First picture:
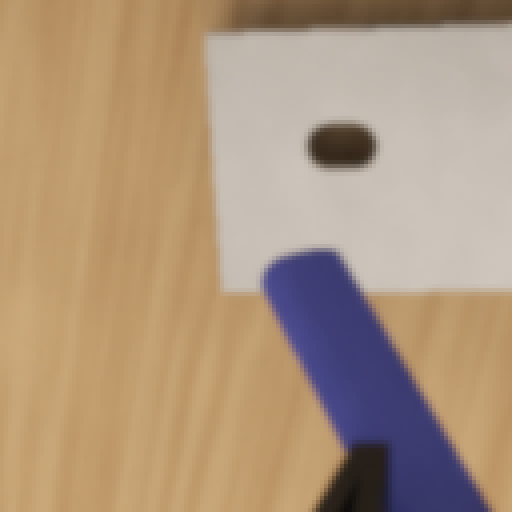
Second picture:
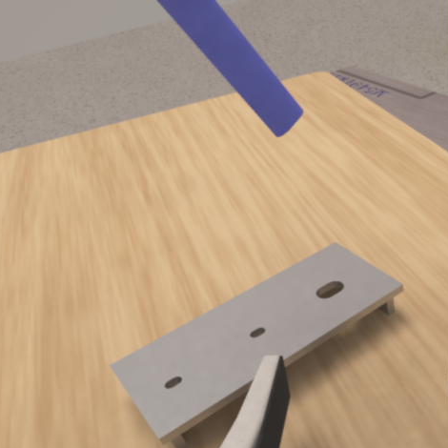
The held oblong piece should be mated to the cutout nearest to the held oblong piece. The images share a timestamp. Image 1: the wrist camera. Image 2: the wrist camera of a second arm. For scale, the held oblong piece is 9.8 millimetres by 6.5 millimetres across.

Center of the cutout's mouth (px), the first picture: (341,146)
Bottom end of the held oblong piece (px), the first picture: (302,273)
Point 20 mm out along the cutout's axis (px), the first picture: (327,188)
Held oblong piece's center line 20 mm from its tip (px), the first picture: (362,382)
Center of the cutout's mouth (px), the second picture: (330,289)
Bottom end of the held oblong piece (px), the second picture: (290,123)
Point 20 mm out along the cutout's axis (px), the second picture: (318,238)
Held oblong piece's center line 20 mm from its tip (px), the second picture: (230,52)
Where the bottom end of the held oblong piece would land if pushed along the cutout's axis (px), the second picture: (329,292)
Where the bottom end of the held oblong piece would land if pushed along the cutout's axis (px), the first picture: (348,139)
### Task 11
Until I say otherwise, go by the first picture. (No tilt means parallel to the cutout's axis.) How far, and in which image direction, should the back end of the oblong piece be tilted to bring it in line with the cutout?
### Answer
28° to the left
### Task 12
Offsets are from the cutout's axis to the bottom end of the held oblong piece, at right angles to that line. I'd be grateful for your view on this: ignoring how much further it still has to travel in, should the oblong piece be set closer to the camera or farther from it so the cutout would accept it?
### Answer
farther
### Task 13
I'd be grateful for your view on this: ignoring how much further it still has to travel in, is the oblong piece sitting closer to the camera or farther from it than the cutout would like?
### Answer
closer
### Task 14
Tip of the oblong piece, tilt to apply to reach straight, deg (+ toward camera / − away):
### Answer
-7°
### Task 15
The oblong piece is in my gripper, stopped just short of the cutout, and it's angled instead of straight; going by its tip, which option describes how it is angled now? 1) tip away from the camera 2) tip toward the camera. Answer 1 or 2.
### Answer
2
